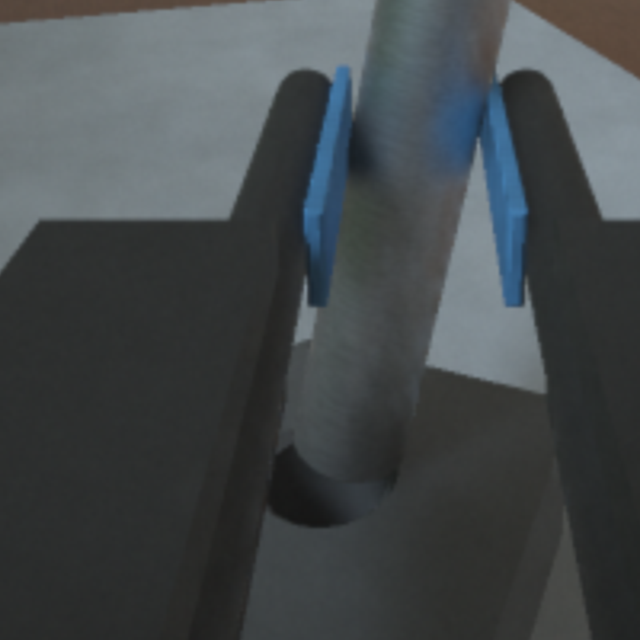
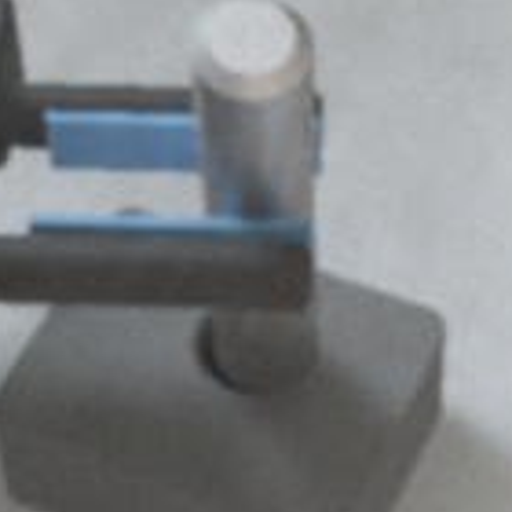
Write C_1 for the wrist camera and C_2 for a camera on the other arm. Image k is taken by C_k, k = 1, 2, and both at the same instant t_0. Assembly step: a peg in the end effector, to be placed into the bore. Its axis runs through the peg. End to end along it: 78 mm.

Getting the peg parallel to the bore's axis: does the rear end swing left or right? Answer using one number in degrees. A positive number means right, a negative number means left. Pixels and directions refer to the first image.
-11
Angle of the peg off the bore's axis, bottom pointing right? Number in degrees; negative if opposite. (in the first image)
-11
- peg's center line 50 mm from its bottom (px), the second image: (257, 167)
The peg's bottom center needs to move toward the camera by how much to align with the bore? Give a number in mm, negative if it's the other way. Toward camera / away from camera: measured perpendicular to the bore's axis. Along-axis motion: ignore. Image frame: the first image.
1.3
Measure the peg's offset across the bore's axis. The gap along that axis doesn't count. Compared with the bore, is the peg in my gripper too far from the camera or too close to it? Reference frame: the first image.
It's too far from the camera.
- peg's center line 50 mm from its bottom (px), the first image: (428, 68)
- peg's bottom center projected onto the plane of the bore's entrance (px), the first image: (347, 460)
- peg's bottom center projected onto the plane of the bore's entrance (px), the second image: (266, 358)
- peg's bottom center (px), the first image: (346, 453)
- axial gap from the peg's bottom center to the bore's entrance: 1.1 mm
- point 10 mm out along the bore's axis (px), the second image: (253, 297)
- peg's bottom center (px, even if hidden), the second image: (265, 353)
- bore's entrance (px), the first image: (325, 470)
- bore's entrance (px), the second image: (255, 343)
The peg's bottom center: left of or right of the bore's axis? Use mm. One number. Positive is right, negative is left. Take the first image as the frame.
2.6
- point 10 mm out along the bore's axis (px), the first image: (322, 401)
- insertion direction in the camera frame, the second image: [0.00, 0.70, 0.72]
